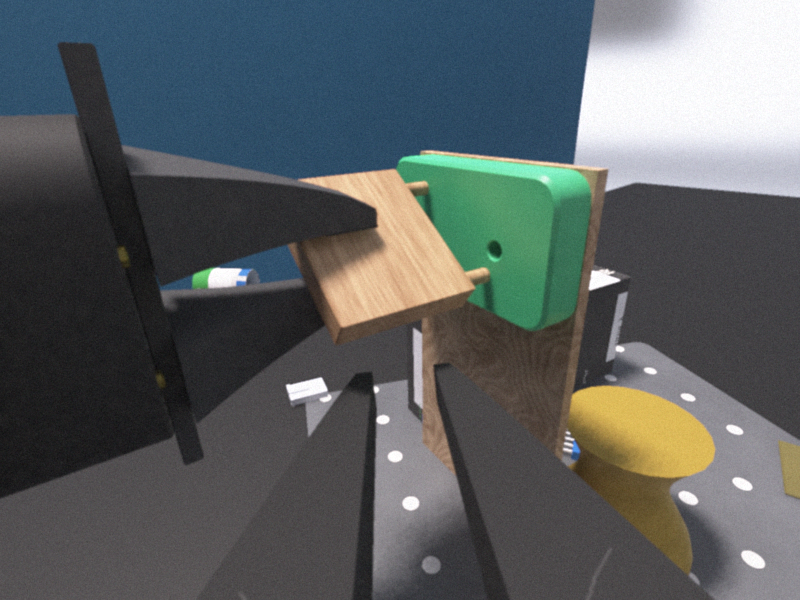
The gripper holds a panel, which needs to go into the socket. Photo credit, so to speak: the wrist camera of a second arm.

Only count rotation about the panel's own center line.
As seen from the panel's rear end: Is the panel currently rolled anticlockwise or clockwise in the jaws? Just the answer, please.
clockwise
